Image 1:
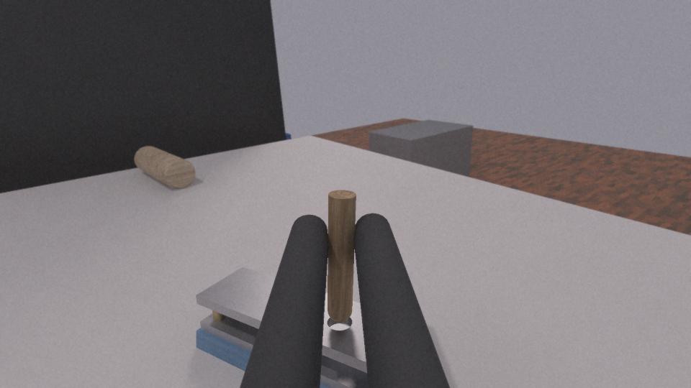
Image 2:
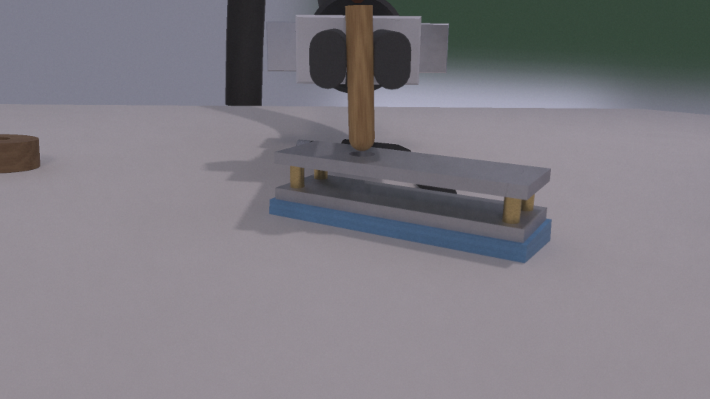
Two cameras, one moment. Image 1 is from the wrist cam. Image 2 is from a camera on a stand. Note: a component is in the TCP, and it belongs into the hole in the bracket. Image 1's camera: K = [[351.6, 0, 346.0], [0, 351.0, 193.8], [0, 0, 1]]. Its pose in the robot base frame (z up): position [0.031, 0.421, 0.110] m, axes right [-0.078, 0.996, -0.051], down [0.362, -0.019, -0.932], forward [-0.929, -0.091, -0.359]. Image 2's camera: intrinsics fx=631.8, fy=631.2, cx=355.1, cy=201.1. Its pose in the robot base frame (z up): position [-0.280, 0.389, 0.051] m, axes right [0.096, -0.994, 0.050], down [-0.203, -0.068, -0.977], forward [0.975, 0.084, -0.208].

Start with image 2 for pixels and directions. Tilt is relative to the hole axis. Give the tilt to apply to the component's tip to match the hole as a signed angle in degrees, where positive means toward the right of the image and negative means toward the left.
-2.2°
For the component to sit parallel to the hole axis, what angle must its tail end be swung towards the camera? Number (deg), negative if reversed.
1.1
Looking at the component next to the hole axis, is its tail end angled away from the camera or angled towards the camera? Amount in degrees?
Away, 1.1 deg
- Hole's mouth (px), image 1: (339, 322)
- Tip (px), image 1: (339, 319)
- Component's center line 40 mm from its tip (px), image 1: (341, 214)
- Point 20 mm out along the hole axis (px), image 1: (338, 272)
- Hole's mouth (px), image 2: (362, 154)
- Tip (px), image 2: (362, 150)
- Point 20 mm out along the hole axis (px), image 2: (363, 94)
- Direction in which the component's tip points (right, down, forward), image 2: [0.03, 0.97, 0.25]
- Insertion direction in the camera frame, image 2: [-0.01, 0.96, 0.27]
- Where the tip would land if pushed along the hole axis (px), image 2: (362, 153)
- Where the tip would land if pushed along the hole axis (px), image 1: (339, 322)
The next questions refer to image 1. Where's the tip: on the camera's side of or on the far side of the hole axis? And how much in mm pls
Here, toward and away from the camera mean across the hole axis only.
0.0 mm
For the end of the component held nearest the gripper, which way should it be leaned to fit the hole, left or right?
left
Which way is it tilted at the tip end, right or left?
left
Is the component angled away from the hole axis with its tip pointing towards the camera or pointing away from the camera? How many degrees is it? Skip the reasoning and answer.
Away, 1.2 deg
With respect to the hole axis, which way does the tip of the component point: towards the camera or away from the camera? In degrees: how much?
Away, 1.2 deg
